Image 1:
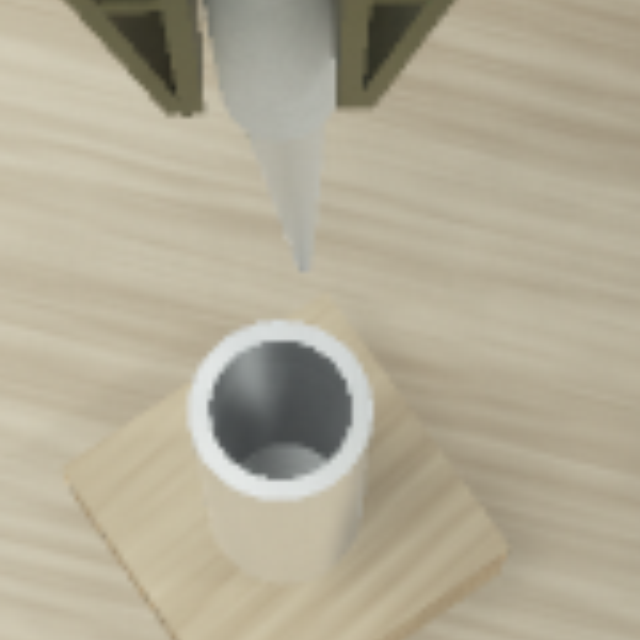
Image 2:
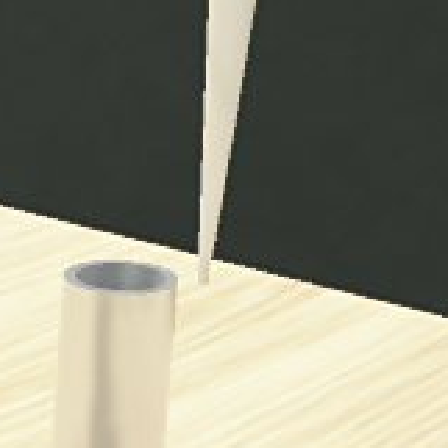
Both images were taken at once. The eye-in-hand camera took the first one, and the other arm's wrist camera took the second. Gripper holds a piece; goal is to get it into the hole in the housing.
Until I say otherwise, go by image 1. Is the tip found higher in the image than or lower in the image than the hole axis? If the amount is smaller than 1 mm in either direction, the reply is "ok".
higher
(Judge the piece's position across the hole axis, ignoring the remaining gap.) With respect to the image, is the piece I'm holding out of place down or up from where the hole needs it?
up
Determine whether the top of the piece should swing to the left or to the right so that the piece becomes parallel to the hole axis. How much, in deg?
2° right
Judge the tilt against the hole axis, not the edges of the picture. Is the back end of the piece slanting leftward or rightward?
It slants leftward.
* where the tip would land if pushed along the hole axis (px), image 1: (304, 270)
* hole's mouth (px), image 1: (280, 409)
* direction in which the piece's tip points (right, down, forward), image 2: [-0.11, 0.99, 0.05]
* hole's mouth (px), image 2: (121, 276)
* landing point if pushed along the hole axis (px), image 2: (201, 294)
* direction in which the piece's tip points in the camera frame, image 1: [-0.01, 0.24, 0.97]
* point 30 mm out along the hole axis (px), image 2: (135, 88)
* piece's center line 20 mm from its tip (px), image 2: (216, 155)
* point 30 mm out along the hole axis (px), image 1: (276, 330)
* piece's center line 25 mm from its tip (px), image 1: (293, 182)
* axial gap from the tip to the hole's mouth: 1.8 mm
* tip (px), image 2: (202, 283)
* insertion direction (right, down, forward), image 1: [-0.04, 0.23, 0.97]
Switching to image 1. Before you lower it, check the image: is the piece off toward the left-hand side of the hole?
No
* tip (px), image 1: (304, 265)
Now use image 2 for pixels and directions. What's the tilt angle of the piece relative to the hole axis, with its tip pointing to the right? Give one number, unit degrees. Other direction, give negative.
-1
